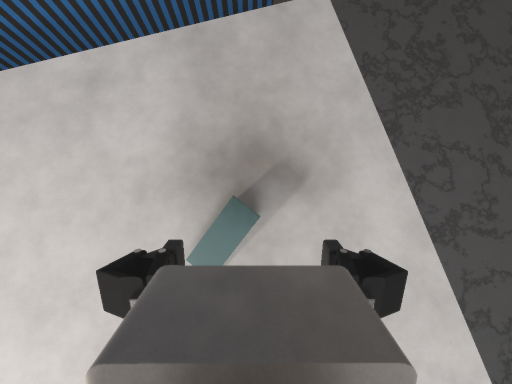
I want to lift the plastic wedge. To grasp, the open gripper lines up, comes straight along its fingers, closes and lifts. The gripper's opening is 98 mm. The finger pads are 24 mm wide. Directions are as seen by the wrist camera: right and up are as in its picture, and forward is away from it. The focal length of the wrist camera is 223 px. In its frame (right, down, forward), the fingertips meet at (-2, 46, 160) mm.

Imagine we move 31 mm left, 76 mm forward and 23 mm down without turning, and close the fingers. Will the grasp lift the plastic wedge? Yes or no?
No
